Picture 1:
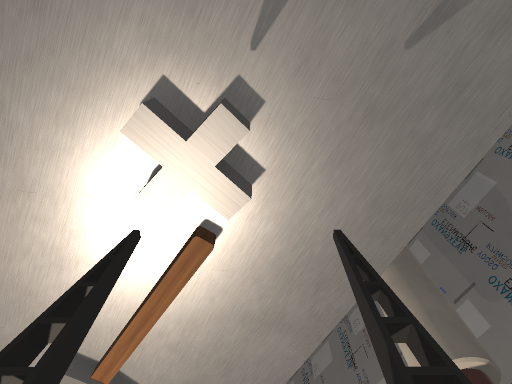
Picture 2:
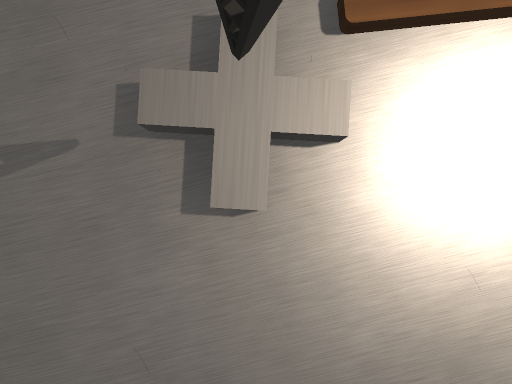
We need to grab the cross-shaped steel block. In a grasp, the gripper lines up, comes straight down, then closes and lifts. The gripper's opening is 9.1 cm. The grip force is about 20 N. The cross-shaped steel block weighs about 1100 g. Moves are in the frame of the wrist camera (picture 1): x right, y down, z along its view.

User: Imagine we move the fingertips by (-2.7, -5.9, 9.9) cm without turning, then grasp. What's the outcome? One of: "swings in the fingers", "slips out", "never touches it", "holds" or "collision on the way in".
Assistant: collision on the way in
